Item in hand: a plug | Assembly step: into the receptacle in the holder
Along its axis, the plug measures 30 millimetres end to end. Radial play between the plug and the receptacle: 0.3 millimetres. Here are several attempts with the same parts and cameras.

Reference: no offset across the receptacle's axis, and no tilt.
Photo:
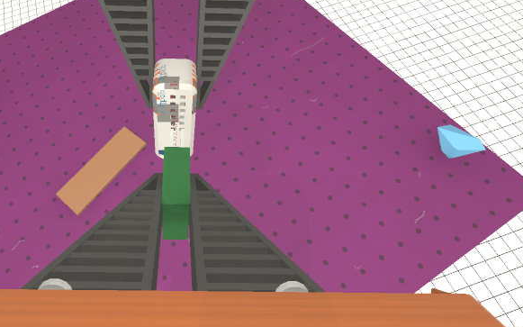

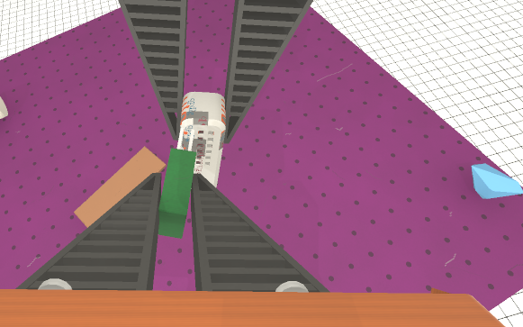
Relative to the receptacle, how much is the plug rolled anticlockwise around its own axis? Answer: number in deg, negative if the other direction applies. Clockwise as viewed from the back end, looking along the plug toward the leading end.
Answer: -3

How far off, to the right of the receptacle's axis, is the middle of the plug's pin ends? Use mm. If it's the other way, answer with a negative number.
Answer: -6.8

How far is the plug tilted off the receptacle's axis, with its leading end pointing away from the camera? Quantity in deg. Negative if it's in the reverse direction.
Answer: -10

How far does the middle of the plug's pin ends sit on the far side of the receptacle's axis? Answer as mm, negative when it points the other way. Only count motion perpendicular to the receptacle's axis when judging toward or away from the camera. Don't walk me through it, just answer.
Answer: -9.1

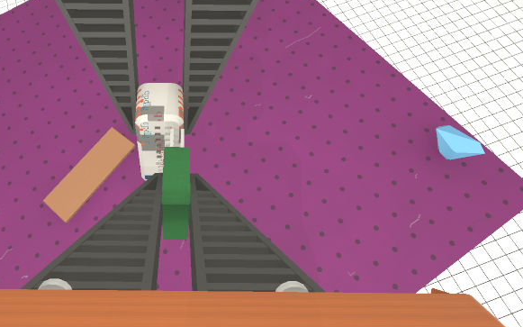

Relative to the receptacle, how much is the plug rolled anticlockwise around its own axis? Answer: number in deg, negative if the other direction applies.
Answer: 0

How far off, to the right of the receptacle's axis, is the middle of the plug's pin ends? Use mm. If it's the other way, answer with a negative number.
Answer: 4.8

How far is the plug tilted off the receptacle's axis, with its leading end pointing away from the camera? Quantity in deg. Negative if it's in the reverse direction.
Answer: 5

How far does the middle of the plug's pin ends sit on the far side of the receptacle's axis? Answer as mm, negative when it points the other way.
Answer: 0.2

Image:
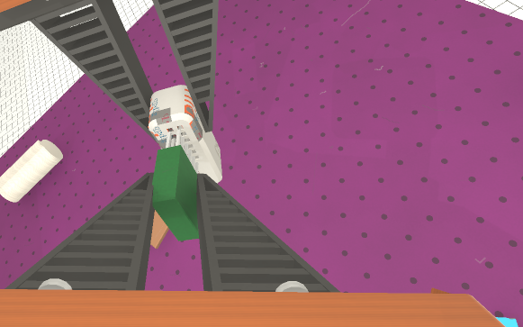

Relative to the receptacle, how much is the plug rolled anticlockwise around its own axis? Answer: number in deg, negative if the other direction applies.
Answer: 1

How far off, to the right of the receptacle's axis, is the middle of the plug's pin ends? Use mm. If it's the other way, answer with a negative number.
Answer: 0.0

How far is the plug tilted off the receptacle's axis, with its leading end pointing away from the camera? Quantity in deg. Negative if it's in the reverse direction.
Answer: 4

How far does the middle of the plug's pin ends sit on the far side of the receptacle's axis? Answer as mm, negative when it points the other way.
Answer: -0.3

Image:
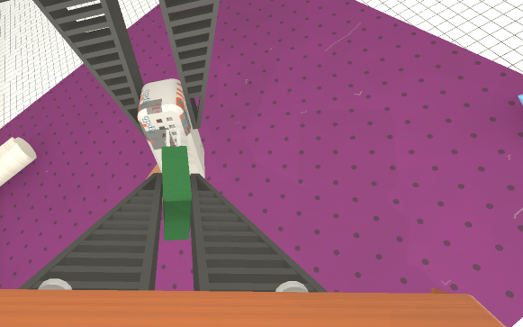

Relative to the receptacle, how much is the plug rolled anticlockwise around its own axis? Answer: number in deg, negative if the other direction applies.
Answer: -16

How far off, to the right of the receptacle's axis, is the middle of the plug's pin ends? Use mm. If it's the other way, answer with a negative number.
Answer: 0.7

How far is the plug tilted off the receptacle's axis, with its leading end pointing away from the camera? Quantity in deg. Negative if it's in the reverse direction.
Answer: 0

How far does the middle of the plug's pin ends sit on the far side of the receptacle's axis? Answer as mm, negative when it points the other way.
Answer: 1.9

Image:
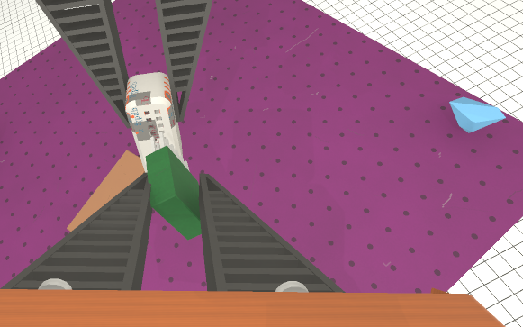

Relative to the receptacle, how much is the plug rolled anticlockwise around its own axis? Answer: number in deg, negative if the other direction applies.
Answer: 21

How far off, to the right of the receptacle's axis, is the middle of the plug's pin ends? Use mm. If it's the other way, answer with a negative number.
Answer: 4.5

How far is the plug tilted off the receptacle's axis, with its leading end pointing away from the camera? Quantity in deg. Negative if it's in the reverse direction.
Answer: 4

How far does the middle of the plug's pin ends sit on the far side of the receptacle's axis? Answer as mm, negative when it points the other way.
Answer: 2.1

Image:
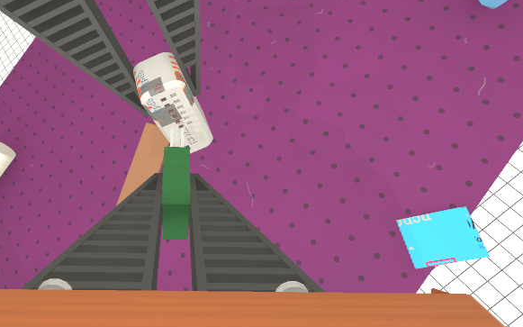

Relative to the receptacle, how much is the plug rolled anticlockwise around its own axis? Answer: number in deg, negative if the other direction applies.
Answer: -21

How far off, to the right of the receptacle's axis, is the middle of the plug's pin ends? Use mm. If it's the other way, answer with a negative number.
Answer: -3.7

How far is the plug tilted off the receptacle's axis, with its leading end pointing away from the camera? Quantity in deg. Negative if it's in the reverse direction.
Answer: 7

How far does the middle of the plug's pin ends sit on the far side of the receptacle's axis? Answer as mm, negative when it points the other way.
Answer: 6.5

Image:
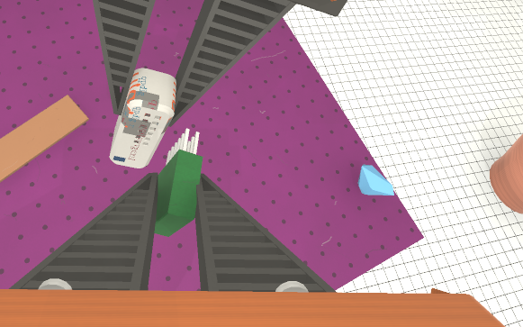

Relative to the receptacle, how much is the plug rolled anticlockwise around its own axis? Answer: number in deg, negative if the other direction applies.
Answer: -3

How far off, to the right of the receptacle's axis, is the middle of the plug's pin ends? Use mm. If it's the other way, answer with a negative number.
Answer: 13.2

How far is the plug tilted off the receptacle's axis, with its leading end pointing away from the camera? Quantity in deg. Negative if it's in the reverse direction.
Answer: -4

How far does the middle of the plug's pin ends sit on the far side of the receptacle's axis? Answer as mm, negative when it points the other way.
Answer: -2.0
